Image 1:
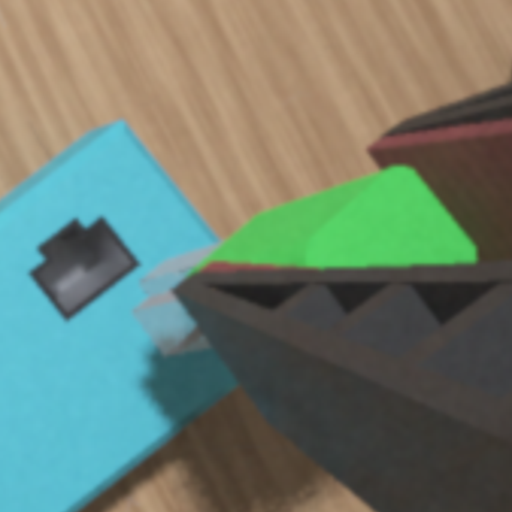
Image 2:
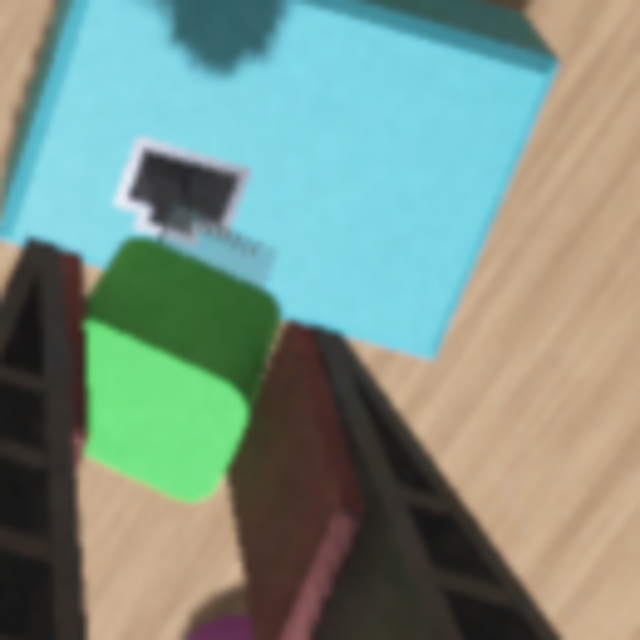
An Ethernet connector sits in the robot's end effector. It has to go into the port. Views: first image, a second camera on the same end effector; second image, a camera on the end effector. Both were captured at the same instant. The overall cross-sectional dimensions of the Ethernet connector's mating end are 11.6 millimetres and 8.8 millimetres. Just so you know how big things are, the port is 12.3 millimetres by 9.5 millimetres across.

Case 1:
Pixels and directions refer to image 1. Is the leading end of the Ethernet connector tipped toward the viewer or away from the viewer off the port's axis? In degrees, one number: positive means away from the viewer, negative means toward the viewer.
-11
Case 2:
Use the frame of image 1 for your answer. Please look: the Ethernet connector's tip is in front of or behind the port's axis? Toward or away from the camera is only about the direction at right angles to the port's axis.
Behind
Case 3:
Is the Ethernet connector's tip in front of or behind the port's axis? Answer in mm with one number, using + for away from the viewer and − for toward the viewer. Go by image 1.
3.6
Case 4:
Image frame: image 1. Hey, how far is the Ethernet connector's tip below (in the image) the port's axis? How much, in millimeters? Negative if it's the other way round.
4.1
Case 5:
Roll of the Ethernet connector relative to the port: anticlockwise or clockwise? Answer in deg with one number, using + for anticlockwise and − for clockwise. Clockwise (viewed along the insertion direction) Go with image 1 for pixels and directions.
-2
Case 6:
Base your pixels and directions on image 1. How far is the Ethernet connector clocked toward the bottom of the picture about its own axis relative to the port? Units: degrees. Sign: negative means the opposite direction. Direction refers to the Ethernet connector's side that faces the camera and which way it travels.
-2
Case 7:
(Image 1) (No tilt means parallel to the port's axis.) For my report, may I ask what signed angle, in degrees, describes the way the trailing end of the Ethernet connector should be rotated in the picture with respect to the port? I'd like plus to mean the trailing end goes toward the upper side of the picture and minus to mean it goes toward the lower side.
-12°
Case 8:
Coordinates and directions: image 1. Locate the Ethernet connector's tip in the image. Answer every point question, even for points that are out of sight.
[177, 307]
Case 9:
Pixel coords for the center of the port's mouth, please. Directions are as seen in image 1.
[84, 268]
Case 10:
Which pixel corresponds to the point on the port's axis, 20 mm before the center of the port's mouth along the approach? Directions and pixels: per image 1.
[131, 271]
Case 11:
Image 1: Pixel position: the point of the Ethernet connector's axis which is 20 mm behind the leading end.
[285, 281]
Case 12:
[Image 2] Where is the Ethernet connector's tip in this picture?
[216, 252]
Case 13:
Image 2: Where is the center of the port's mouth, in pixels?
[182, 187]
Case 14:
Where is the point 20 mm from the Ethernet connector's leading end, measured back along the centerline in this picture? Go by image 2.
[175, 336]
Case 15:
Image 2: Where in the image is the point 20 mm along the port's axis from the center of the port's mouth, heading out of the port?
[194, 265]
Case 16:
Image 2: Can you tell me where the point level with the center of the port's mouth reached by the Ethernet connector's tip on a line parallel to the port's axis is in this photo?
[198, 147]
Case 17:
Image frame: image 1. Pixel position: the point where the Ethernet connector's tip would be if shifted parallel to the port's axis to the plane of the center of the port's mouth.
[106, 298]
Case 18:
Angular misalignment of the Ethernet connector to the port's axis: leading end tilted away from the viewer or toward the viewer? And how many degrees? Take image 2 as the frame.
6° away
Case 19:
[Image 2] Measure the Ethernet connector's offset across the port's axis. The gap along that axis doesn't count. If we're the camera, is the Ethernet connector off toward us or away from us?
toward us
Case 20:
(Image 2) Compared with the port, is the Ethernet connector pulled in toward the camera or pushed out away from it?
Pulled in
